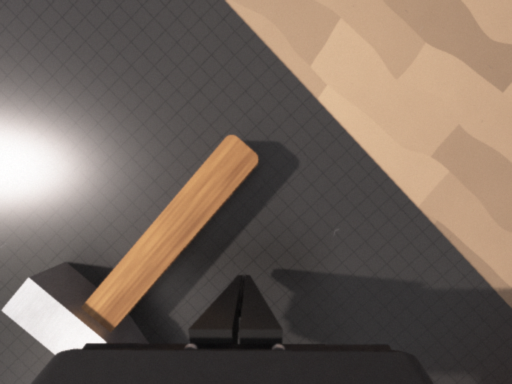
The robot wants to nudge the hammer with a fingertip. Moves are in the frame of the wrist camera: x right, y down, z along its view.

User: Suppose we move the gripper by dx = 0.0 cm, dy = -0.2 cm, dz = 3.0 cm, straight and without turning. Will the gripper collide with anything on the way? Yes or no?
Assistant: Yes

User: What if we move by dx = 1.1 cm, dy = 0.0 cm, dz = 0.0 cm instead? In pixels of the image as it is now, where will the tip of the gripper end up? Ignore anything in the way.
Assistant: (260, 278)
